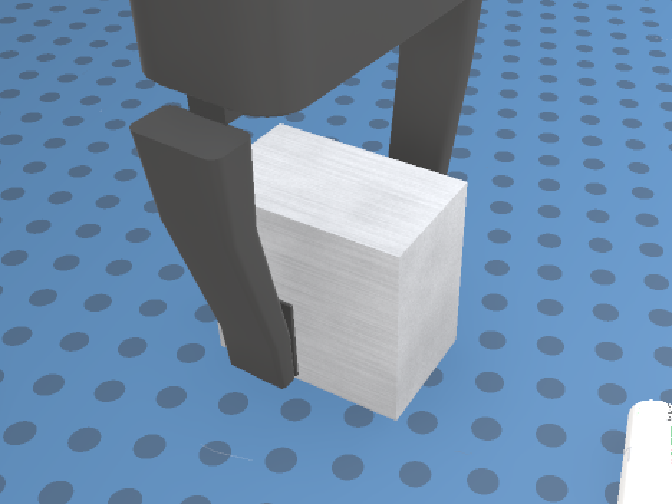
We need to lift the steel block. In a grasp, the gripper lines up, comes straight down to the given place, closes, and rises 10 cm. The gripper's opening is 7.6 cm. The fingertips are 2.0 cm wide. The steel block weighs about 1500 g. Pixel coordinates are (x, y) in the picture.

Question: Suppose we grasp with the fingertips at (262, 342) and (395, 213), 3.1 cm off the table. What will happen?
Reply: It's held firmly, and lifts cleanly.
